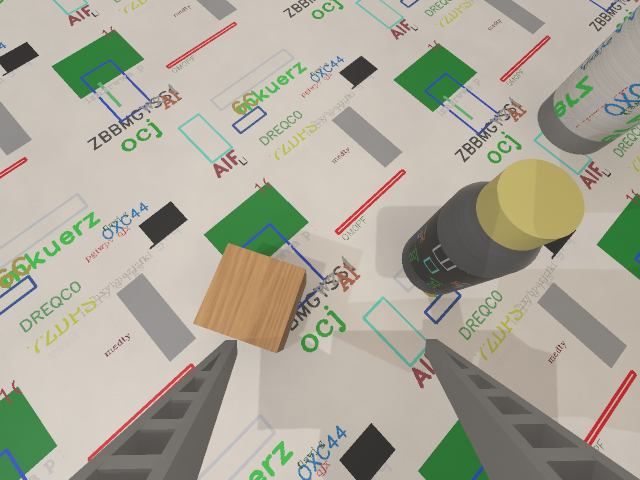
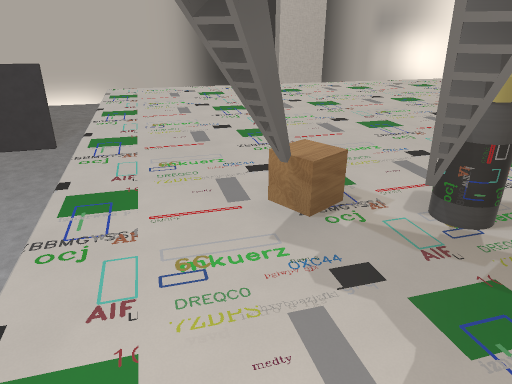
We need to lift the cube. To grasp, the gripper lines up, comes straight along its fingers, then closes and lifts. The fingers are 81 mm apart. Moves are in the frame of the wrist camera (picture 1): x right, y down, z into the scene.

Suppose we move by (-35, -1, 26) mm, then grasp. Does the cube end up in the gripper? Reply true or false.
true

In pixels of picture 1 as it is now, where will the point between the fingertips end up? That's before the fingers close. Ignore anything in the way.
(261, 328)

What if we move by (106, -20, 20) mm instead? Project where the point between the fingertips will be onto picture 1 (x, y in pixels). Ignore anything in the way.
(545, 292)

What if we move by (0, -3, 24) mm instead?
(330, 325)

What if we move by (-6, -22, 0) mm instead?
(318, 294)

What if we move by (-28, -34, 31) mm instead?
(277, 262)
